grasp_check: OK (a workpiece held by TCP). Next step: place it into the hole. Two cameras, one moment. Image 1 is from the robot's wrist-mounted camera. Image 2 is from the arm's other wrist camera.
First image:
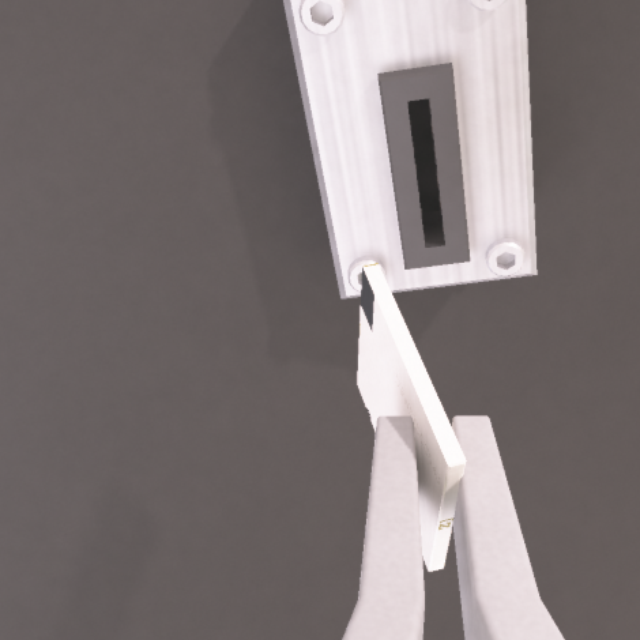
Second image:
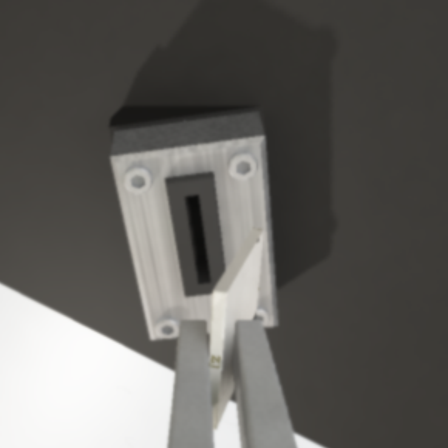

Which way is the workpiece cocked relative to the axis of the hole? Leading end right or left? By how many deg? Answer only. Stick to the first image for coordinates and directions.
Left, 16 deg
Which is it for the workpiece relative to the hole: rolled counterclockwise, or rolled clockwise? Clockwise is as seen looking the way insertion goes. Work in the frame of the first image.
Clockwise
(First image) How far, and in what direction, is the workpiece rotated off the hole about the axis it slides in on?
8 degrees clockwise
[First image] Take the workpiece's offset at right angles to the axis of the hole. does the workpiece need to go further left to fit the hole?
no
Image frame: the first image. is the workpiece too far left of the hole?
yes
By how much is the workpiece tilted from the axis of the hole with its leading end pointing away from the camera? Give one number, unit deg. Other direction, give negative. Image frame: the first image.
-15
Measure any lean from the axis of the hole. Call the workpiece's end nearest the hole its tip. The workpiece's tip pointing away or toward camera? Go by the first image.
toward
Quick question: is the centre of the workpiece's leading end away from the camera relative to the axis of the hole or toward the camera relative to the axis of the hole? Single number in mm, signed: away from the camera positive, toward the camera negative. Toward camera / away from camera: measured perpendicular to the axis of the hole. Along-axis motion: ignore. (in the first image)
+8
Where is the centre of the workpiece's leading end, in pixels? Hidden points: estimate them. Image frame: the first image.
(366, 326)
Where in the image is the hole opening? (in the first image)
(427, 177)
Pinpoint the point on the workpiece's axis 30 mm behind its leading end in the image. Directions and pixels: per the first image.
(440, 507)
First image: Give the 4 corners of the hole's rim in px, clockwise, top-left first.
(407, 101), (429, 98), (445, 245), (425, 248)
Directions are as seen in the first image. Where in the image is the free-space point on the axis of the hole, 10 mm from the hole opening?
(430, 205)
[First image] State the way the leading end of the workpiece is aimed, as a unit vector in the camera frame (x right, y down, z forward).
[-0.29, -0.74, 0.61]
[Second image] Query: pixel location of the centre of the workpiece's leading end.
(253, 286)
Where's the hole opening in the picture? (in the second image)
(198, 241)
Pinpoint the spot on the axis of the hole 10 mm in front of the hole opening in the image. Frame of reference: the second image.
(199, 265)
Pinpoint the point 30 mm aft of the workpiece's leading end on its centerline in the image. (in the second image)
(217, 358)
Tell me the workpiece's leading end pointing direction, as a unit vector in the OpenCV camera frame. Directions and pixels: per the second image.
[0.29, -0.37, 0.88]
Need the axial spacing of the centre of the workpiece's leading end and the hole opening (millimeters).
30 mm
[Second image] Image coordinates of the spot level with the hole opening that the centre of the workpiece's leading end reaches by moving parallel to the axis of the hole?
(241, 210)
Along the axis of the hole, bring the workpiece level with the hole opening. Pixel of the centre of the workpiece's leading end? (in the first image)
(366, 225)
